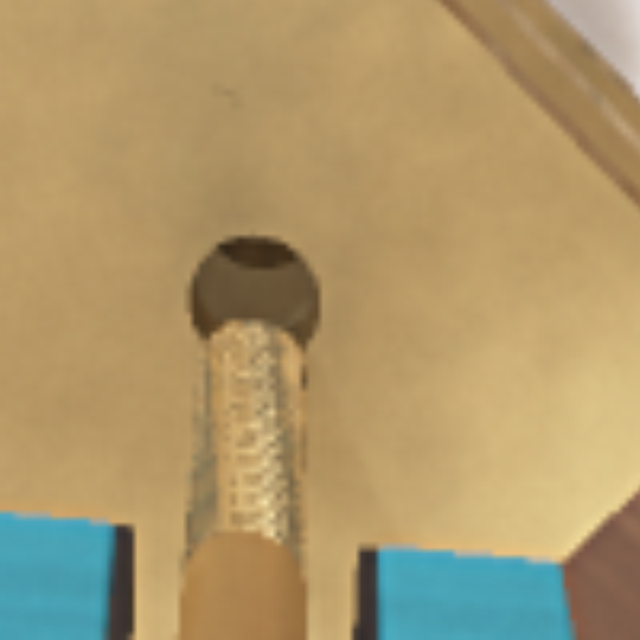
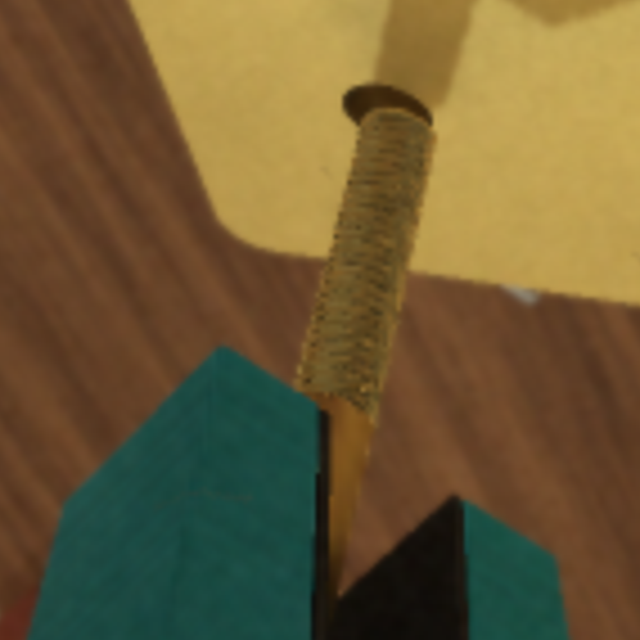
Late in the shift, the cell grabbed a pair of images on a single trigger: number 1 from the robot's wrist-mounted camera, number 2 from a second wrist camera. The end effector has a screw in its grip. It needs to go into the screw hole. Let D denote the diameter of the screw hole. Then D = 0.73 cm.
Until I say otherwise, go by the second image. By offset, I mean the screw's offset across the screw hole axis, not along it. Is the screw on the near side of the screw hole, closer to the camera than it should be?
Yes

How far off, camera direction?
2.4 mm too close to the camera.

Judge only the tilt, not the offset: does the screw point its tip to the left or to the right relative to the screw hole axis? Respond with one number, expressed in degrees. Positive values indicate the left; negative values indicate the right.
1

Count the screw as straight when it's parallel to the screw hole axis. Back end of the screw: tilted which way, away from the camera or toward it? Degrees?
Toward the camera, 2°

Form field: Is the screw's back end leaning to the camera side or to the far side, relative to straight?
The back end leans 2° to the camera side.
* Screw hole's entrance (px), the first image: (254, 302)
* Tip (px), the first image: (252, 371)
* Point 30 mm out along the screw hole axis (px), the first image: (240, 551)
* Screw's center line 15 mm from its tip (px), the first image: (247, 504)
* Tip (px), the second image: (399, 130)
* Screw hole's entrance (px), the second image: (387, 113)
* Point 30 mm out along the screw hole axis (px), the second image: (289, 490)
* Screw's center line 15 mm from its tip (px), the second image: (357, 307)
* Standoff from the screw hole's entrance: 2.6 mm
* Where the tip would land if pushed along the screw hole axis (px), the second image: (407, 101)
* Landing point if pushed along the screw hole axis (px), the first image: (253, 352)
